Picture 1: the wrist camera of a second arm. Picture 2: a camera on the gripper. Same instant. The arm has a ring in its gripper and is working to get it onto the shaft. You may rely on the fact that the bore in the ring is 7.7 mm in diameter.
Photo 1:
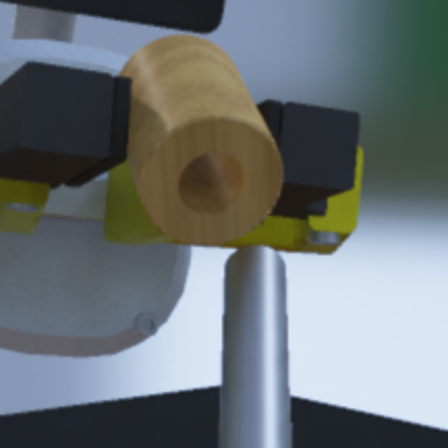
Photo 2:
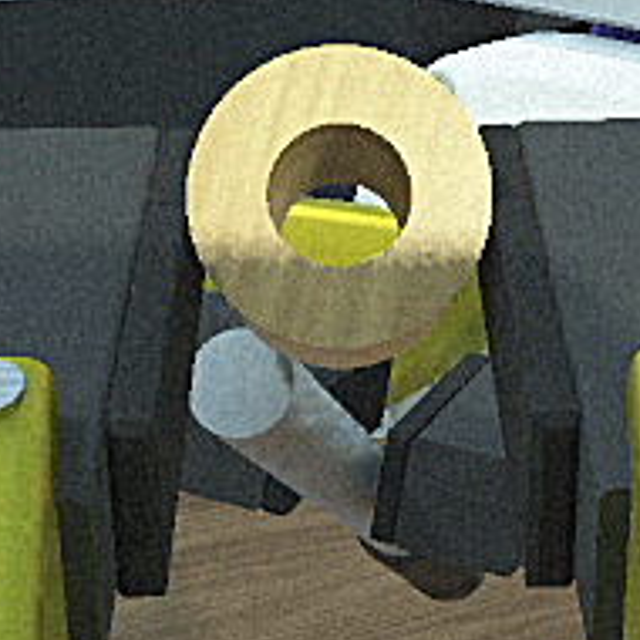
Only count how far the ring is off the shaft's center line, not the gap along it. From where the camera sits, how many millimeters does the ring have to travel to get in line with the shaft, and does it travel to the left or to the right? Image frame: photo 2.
7.1 mm, to the left
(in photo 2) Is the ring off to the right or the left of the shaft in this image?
The right
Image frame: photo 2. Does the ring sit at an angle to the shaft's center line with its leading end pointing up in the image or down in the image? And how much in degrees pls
up, 9.6°
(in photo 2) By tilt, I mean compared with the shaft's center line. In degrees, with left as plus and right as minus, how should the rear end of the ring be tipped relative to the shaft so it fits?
+10.8°
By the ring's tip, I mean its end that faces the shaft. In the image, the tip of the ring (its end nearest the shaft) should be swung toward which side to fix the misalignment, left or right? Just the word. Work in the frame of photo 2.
right
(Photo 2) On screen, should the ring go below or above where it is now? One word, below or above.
below
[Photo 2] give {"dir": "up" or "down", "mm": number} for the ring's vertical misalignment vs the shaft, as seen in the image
{"dir": "up", "mm": 8.3}
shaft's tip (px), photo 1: (255, 269)
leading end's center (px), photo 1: (212, 184)
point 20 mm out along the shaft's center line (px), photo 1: (255, 165)
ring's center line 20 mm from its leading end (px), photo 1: (180, 103)
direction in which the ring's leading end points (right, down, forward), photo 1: [0.23, 0.65, -0.72]
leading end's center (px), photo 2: (340, 242)
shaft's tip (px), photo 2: (239, 382)
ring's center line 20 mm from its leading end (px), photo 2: (339, 198)
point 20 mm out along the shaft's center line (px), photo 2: (150, 306)
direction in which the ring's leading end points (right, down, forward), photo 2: [-0.02, 0.20, 0.98]
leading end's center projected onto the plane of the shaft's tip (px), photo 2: (348, 254)
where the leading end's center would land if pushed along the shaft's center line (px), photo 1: (212, 200)
